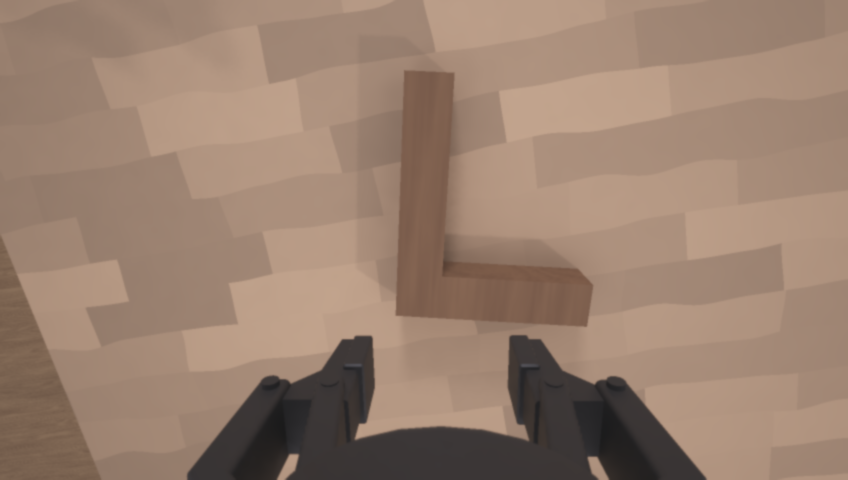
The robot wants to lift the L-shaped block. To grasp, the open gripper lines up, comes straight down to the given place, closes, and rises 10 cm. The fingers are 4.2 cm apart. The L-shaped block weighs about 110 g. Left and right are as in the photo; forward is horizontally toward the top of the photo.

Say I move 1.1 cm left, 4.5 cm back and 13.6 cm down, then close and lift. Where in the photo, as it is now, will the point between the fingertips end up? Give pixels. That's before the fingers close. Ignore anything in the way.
(421, 315)

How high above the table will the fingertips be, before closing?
1.4 cm

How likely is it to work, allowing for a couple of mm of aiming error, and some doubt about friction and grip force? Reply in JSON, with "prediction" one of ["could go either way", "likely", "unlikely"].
{"prediction": "unlikely"}

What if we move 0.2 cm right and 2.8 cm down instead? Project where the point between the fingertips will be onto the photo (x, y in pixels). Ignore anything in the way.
(446, 323)

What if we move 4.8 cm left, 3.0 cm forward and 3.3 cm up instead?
(234, 315)
